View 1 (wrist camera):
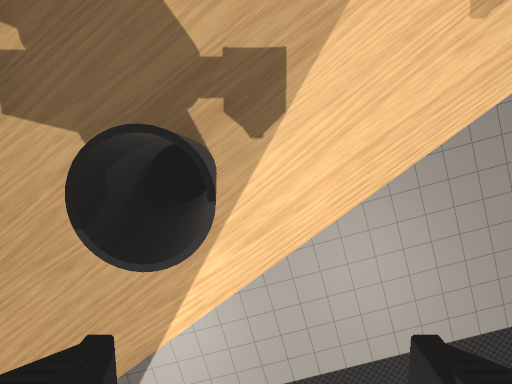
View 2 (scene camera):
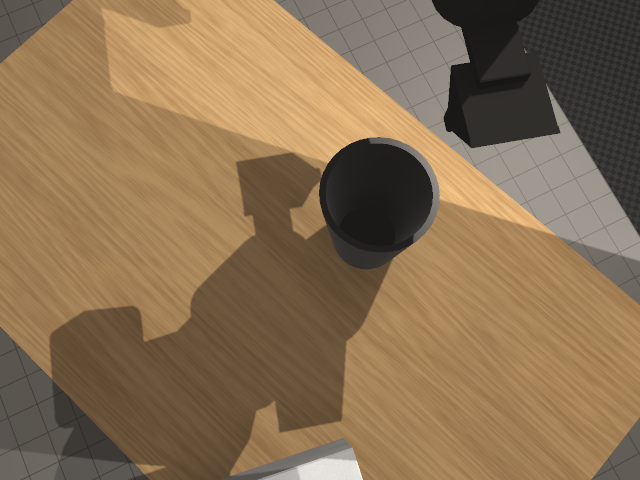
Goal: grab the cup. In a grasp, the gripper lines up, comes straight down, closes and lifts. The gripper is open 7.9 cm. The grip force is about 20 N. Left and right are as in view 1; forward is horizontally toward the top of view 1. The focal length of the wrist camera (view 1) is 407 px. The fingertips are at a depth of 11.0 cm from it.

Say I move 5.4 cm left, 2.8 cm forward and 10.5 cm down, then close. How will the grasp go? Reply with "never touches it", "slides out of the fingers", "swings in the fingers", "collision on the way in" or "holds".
holds

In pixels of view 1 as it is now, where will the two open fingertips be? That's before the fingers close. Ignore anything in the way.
(80, 193) and (233, 192)

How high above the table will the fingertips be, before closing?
5.0 cm

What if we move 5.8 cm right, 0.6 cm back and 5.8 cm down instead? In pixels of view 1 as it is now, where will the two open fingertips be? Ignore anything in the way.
(306, 294) and (498, 294)

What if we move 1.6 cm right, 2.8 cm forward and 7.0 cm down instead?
(207, 207) and (392, 206)

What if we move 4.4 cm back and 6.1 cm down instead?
(171, 372) and (351, 372)

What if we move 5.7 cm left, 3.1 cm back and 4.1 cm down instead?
(12, 373) and (216, 373)

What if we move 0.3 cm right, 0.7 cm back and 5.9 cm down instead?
(173, 294) and (363, 294)

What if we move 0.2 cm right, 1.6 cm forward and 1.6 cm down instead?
(137, 285) and (398, 285)
